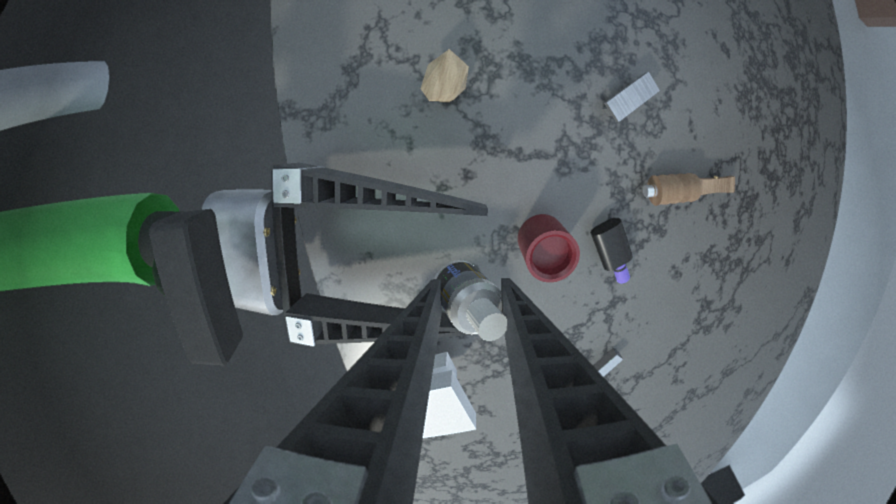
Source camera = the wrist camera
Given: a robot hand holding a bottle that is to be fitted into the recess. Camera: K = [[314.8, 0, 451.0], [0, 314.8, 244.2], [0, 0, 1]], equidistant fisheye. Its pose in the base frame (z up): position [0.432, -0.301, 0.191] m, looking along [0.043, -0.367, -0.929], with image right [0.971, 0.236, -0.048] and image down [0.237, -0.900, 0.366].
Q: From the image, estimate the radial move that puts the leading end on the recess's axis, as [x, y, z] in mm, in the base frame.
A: [50.2, 13.0, 0.0]
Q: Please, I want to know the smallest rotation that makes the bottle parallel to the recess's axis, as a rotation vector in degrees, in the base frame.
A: [10, -18, 0]
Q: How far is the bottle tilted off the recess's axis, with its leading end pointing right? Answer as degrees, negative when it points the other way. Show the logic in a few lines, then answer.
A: Leading end at (455, 281)
30 mm back along its center line: (480, 311)
If it were straight, that would be at (452, 320)
The difference has a component of 28.2 px right
At about 2.7 px/mm, that's 28.2 / 2.7 = 10.4 mm
Its tail end leans asin(10.4 / 30) = 20° that way, so its leading end points left
Final answer: -20
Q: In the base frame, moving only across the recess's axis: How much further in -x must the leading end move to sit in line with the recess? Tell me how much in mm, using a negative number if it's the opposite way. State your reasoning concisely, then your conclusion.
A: Move right ≈ 49.5 mm, along [0.85, 0.53, 0.00]
Move away from the camera ≈ 15.3 mm, along [0.53, -0.85, 0.00]
x: 49.5 × 0.85 + 15.3 × 0.53 = 50.2 mm
Final answer: -50.2
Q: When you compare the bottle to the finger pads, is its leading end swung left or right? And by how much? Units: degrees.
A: 20° left
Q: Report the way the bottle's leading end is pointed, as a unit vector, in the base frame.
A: [-0.30, -0.17, -0.94]
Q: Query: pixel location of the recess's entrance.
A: (553, 257)
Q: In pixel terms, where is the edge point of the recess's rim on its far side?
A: (556, 275)
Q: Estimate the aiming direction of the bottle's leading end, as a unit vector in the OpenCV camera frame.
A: [-0.29, -0.26, 0.92]
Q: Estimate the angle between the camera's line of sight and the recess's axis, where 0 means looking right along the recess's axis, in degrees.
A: 28
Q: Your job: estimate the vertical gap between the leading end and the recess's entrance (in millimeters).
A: 27.2
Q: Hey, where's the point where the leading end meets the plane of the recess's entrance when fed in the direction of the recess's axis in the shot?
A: (457, 257)
